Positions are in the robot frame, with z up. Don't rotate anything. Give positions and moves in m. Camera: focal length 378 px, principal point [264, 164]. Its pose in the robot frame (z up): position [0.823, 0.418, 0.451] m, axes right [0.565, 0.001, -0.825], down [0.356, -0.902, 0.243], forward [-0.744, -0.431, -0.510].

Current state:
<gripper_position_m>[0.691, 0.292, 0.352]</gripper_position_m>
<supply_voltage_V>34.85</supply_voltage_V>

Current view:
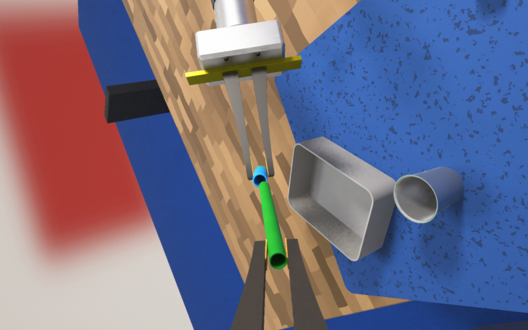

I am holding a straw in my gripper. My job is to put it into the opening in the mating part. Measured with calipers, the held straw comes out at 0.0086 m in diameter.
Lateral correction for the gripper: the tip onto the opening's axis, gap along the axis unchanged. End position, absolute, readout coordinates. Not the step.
[0.689, 0.288, 0.356]
